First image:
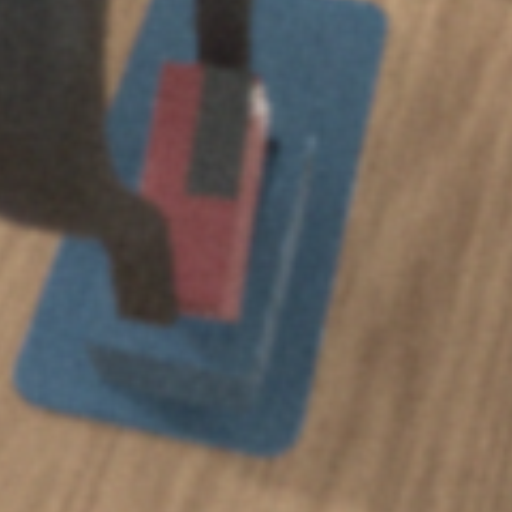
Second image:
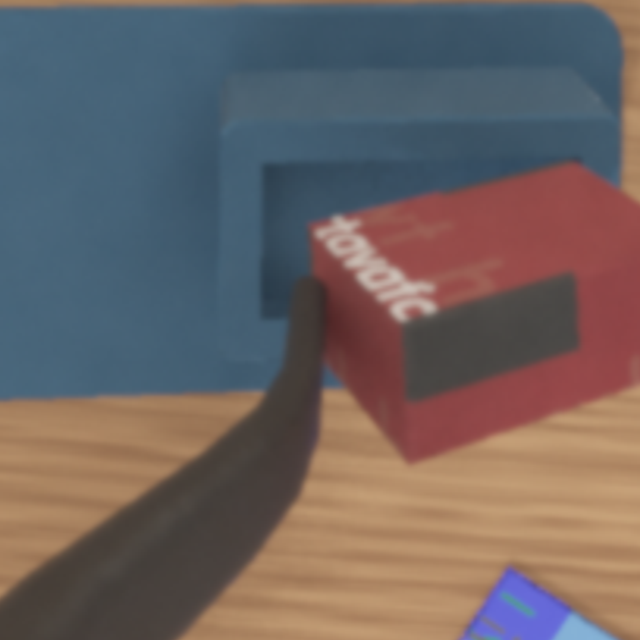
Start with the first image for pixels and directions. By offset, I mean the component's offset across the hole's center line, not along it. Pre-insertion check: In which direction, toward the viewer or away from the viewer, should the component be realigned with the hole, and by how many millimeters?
Away from the viewer, 2.0 mm
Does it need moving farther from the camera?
Yes.
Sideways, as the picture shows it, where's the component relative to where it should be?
Too far right
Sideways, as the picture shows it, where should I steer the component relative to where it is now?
Further left
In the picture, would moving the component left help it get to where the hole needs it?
Yes
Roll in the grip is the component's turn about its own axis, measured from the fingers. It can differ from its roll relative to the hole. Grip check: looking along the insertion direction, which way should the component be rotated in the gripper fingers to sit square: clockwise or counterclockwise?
Clockwise
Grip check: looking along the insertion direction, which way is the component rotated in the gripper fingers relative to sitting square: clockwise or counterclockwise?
Counterclockwise
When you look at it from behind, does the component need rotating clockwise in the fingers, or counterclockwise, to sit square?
clockwise
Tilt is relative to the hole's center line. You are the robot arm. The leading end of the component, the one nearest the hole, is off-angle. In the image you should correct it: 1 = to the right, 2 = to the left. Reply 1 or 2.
2
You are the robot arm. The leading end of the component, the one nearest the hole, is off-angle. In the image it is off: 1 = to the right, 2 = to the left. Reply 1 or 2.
1
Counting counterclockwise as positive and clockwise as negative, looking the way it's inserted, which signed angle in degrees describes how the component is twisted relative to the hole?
4°
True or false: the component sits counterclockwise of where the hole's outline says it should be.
True.
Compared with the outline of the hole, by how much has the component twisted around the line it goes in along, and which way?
Anticlockwise, 4°.
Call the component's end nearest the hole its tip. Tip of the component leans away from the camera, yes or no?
Yes
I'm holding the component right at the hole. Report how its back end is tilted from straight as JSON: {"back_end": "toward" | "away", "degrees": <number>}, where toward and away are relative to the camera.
{"back_end": "toward", "degrees": 18}
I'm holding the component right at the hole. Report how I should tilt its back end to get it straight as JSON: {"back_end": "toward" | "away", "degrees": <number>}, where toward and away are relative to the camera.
{"back_end": "away", "degrees": 18}
